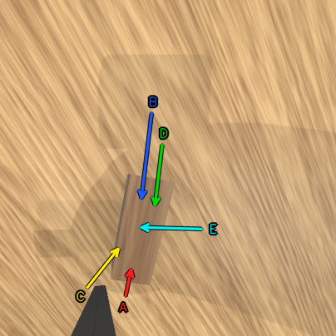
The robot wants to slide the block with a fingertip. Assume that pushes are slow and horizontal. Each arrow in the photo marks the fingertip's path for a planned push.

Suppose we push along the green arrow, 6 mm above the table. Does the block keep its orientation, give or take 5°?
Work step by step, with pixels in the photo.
The push goes from (162, 145) to (155, 204).
In the photo, it goes mostly down.
The center of mass is at (138, 228).
The push's line passes right of the center of mass.
Pushing down, right of the center of mass, turns it clockwise.
Answer: No.
